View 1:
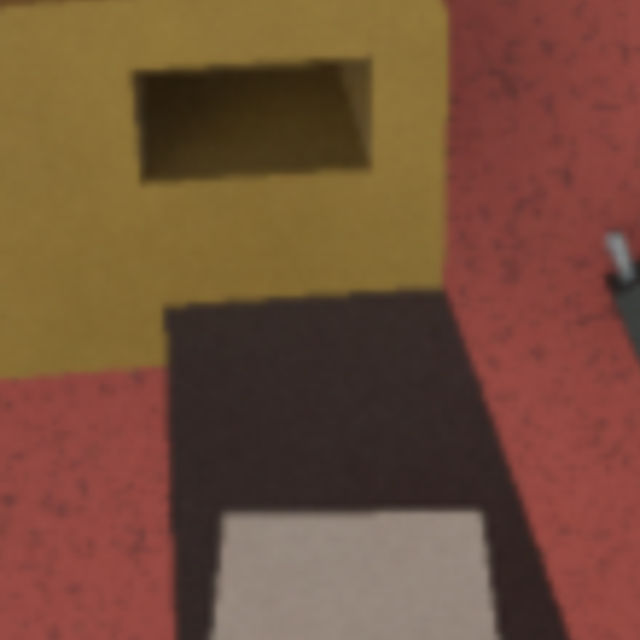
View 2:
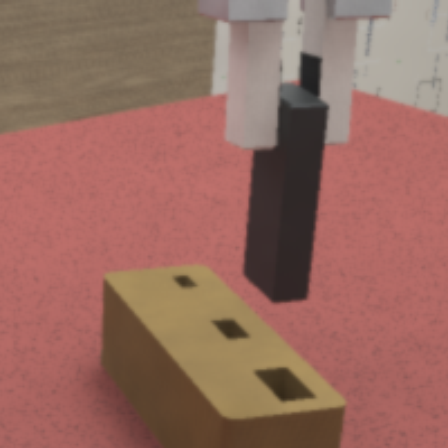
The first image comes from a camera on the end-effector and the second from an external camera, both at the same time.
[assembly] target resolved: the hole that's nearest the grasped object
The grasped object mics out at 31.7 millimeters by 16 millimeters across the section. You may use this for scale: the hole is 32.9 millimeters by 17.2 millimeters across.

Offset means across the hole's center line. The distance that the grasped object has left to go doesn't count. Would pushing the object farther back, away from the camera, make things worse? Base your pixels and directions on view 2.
No
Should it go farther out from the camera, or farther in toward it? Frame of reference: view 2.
Farther out from the camera, 7.7 mm.
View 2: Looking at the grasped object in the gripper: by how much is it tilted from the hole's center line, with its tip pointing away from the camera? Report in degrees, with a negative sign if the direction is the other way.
1
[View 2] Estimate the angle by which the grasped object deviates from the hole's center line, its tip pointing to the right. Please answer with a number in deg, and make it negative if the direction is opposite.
0
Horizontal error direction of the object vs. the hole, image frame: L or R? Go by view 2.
L
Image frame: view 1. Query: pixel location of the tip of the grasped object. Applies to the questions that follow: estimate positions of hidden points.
(306, 352)
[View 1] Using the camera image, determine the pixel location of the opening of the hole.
(254, 120)
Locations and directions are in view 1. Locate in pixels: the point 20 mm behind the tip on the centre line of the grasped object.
(324, 448)
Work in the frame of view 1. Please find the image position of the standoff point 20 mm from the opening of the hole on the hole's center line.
(262, 175)
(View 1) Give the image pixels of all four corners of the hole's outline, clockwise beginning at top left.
(130, 70), (371, 56), (372, 170), (140, 184)
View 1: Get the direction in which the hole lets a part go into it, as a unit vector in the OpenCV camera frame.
[-0.11, -0.62, 0.78]
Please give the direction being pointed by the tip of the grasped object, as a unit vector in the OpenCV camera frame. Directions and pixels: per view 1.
[-0.12, -0.63, 0.77]
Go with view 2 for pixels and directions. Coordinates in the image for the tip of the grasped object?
(274, 288)
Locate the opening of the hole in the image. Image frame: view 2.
(284, 383)
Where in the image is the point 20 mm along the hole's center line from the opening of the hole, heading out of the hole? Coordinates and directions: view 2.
(288, 342)
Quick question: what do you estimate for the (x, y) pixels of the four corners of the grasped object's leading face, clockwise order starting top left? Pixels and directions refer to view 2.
(245, 277), (275, 274), (304, 300), (273, 303)
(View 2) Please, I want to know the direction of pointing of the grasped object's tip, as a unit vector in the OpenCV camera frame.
[-0.03, 0.85, 0.53]
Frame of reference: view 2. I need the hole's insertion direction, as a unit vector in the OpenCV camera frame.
[-0.03, 0.85, 0.52]
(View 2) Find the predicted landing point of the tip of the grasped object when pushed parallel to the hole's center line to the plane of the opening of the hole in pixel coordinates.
(264, 389)
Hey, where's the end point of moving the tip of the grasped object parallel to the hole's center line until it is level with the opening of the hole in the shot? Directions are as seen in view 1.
(279, 190)
